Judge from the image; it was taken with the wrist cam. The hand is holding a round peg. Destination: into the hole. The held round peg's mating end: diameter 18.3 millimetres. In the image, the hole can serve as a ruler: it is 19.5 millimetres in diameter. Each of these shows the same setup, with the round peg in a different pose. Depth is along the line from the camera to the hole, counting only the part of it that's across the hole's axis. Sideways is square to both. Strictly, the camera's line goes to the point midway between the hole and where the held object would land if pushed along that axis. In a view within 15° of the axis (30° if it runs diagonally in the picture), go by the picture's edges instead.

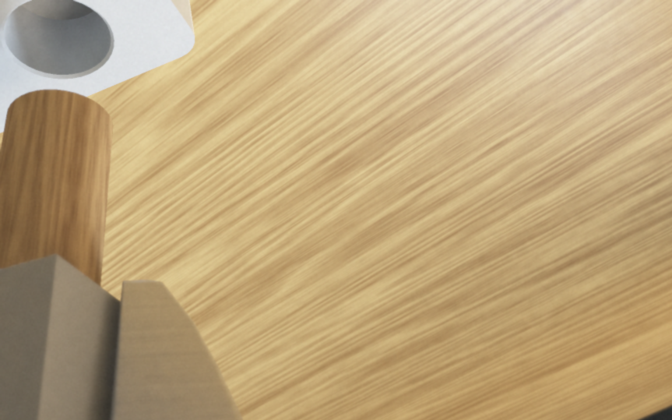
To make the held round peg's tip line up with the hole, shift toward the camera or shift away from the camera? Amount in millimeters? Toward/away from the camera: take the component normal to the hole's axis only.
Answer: Toward, 2 mm

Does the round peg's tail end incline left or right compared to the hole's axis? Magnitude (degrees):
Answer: Left, 5.6 degrees

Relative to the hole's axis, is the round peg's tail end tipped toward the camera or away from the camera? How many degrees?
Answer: Away, 4.1 degrees
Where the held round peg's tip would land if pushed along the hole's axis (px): (59, 48)

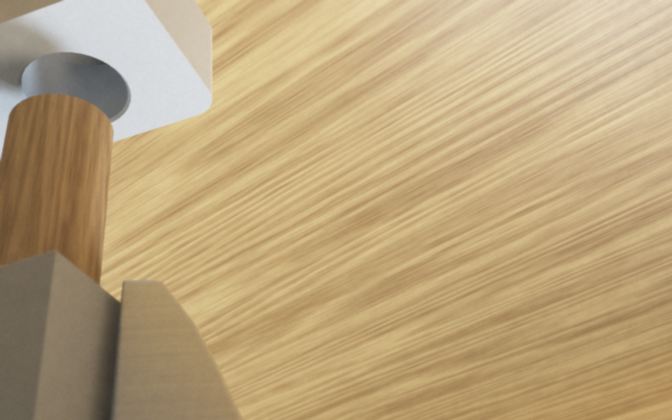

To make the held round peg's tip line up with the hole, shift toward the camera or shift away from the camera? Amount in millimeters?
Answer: Away, 1 mm

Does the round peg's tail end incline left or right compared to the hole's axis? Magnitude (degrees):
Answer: 0.0 degrees

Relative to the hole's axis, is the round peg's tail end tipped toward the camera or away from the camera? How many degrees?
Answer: 0.0 degrees
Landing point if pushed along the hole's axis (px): (67, 86)

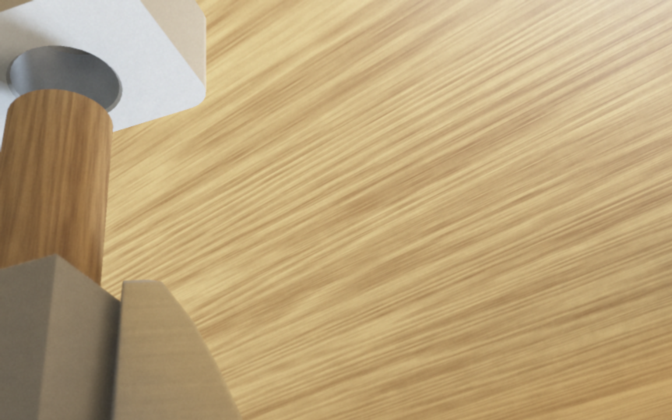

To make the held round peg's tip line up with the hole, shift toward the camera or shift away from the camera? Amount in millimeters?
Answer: 0 mm

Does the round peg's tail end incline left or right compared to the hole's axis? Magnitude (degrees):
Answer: 0.0 degrees

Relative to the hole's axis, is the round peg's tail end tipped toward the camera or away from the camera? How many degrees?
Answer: 0.0 degrees
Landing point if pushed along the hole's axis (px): (65, 85)

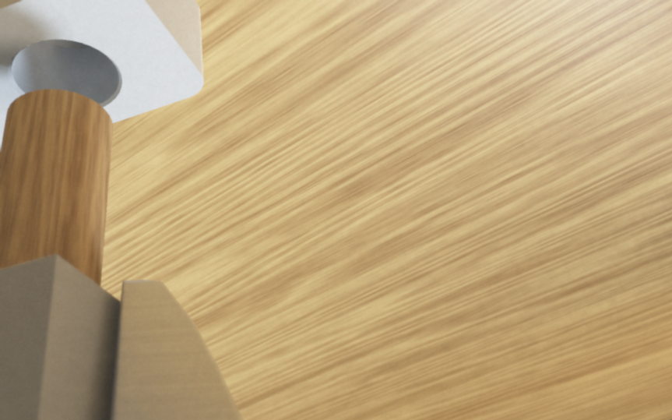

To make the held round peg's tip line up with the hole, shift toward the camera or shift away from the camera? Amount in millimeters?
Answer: Away, 2 mm

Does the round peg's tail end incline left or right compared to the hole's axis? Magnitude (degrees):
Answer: Left, 2.3 degrees
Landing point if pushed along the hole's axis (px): (64, 70)
